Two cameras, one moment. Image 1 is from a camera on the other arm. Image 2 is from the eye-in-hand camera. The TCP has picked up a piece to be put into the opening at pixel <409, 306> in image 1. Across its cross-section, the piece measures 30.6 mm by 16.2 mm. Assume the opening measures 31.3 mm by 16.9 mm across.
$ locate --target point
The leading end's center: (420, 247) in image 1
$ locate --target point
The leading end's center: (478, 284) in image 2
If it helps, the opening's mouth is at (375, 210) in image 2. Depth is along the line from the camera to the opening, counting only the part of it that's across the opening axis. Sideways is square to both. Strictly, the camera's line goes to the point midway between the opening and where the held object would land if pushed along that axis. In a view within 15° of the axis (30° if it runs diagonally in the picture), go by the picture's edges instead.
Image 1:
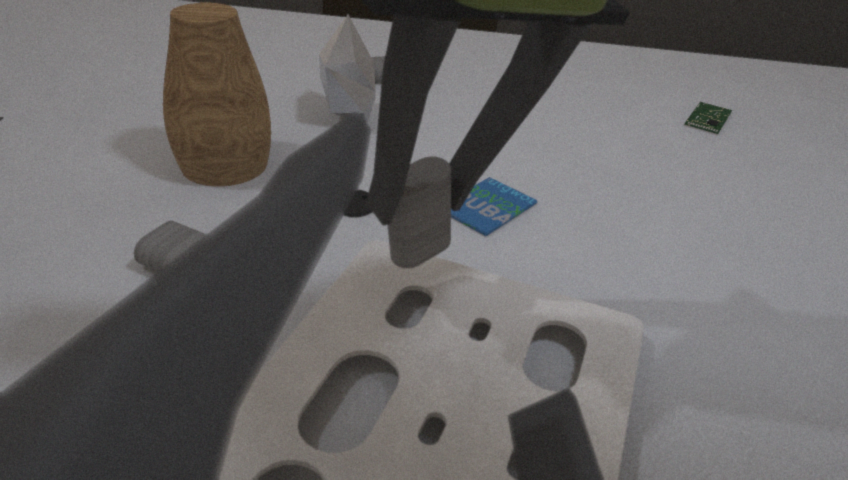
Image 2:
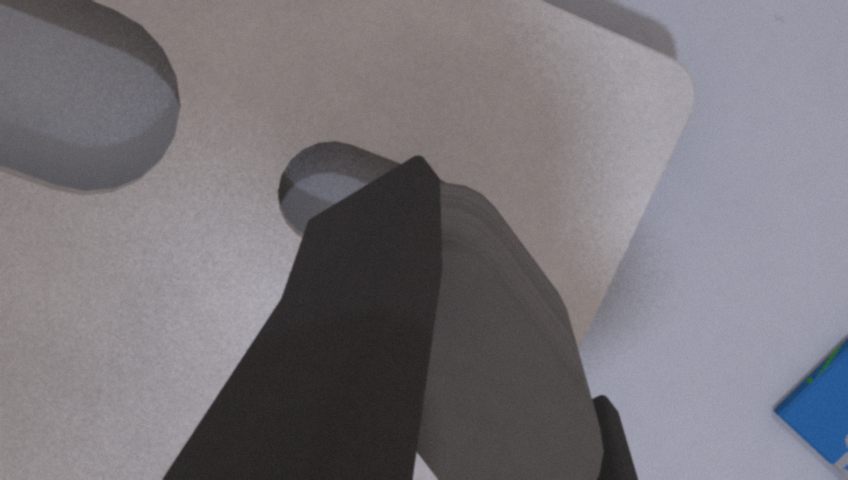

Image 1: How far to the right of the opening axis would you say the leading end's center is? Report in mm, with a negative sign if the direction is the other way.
+3.4

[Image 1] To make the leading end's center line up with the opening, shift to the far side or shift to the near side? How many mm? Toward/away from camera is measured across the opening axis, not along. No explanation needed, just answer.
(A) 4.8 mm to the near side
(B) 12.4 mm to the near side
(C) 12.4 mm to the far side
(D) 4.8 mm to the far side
B

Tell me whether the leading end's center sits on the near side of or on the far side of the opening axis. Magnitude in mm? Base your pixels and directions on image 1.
far side, 12.4 mm

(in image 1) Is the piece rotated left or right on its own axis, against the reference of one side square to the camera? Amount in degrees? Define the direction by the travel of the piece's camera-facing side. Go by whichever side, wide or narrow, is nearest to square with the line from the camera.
right, 35°

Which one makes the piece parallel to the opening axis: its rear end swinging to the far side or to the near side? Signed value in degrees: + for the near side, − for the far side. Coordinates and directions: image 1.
-11

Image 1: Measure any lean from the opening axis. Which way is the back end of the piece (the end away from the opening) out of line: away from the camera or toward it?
Toward it

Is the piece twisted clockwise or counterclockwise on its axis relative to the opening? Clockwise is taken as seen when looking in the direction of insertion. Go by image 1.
clockwise

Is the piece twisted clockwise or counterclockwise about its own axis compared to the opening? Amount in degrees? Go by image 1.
clockwise, 31°

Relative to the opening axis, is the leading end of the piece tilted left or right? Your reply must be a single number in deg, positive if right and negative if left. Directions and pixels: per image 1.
+5

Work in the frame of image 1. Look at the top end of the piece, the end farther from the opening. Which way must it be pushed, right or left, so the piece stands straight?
Right
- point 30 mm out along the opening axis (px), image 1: (412, 255)
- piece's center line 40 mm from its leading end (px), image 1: (417, 182)
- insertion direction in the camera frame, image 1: [-0.06, 0.81, 0.59]
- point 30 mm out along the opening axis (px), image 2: (392, 270)
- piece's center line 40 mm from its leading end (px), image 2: (474, 380)
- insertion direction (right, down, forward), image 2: [-0.12, -0.28, 0.95]
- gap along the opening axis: 25.2 mm
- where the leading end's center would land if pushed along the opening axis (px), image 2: (451, 232)
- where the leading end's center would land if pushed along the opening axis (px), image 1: (417, 289)
